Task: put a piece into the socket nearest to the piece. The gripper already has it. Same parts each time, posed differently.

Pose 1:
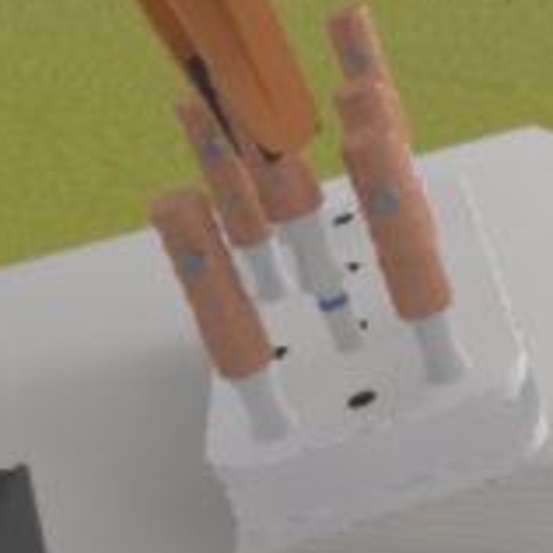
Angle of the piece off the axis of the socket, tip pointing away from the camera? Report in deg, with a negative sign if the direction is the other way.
-2
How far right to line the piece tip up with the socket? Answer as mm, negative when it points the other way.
-2
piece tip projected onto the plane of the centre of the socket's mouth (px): (370, 393)

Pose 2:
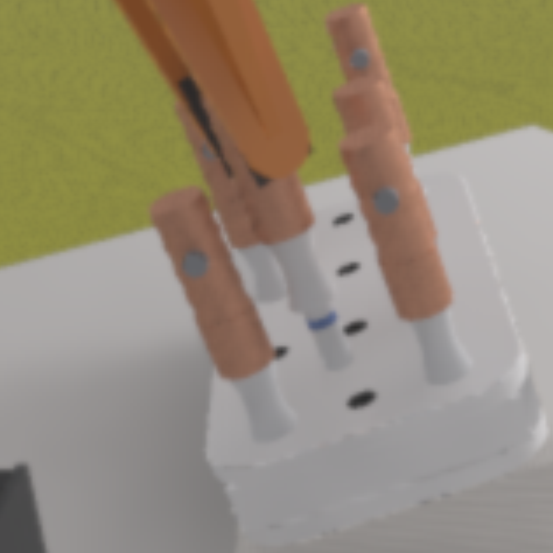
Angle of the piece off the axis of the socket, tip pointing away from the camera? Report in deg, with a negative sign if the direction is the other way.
0
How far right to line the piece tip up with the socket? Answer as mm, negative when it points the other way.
2
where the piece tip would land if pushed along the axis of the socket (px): (353, 398)
